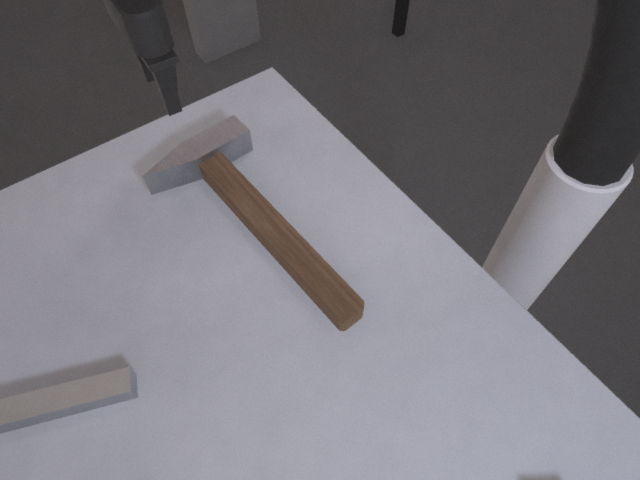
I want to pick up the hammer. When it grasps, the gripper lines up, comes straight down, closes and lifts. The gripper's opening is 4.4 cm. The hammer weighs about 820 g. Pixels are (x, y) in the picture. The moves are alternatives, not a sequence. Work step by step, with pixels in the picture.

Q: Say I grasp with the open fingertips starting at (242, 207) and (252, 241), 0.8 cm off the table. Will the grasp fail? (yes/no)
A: Way in: a finger hits the hammer at (244, 190).
Answer: yes

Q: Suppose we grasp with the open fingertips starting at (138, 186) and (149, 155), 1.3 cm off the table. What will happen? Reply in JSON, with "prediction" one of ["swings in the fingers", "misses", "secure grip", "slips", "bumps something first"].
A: Way in: clear.
Between the pads: nothing. They close 0.4 cm to the side of it.
Answer: {"prediction": "misses"}
